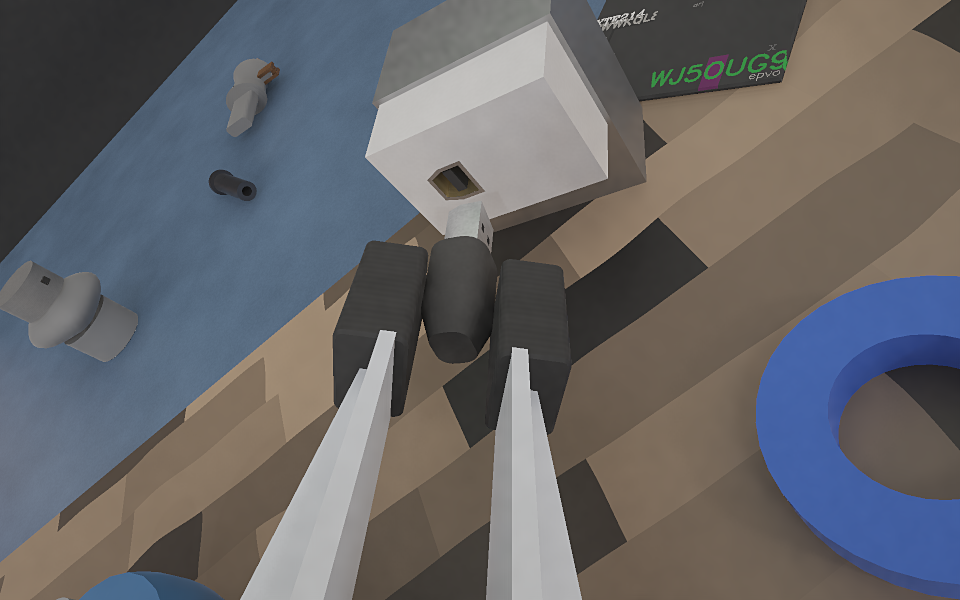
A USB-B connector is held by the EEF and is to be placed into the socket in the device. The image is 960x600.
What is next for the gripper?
Swing the USB-B connector's back end 7° farther from the camera, pivoting on its tip. Roll it 14° counterclockwise, as seen from its back end. Move the USB-B connector 4.4 mm left and 1.9 mm farther from the camera. Then slide it straight in.
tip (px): (470, 217)
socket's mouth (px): (454, 183)
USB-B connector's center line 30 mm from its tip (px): (454, 336)
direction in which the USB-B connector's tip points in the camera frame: [0.08, -0.76, 0.64]

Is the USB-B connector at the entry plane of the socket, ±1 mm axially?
no
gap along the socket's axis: 10.3 mm
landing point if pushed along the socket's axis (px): (475, 180)
